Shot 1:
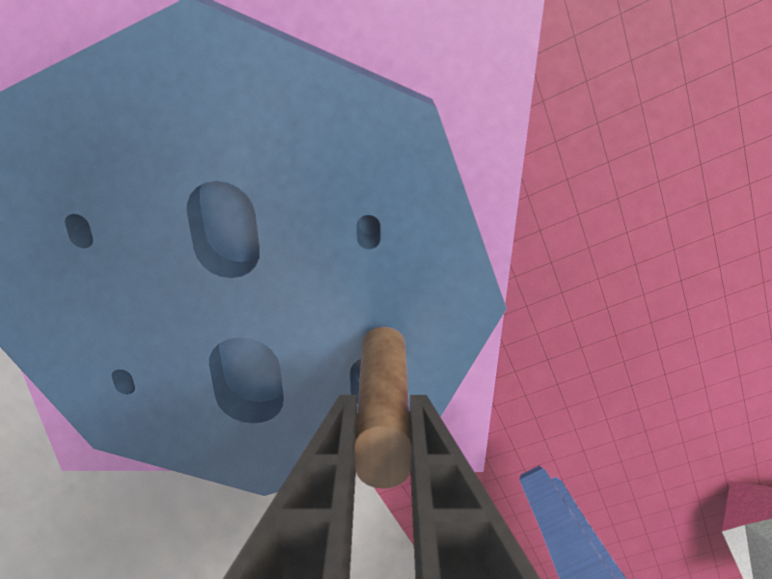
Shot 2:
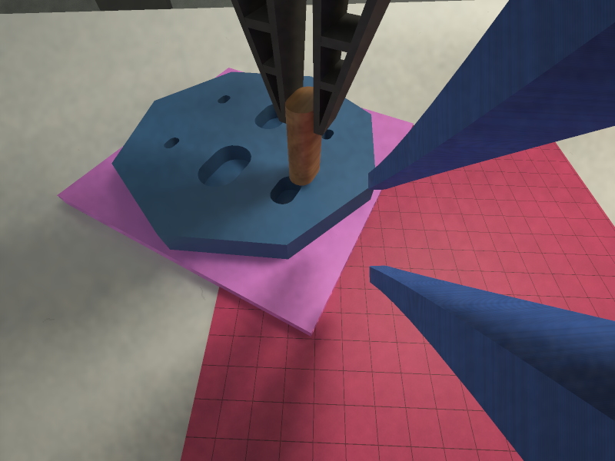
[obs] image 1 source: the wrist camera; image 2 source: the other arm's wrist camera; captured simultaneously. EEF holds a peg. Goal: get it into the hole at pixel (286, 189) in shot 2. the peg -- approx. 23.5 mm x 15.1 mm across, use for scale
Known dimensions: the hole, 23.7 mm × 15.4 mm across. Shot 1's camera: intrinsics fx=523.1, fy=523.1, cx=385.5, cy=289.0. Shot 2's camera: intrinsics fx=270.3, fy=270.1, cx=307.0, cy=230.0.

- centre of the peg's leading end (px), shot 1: (383, 354)
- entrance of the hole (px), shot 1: (370, 382)
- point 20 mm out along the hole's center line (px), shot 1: (369, 419)
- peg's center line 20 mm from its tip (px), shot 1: (383, 391)
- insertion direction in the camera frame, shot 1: [0.00, -0.47, 0.88]
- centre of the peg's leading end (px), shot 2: (304, 172)
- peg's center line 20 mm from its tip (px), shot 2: (304, 146)
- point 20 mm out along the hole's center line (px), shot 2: (284, 165)
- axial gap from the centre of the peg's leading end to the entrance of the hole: 4 mm
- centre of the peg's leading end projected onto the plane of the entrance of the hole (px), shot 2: (304, 176)
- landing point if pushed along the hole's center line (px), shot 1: (383, 348)

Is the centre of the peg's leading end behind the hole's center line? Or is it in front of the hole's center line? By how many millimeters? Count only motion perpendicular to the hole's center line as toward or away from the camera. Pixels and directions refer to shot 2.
11 mm behind

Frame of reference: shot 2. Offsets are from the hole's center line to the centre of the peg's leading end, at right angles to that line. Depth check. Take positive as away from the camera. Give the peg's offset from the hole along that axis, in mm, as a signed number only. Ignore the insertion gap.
+11

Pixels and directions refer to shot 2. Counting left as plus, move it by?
12 mm

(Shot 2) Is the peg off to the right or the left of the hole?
It's off to the right.
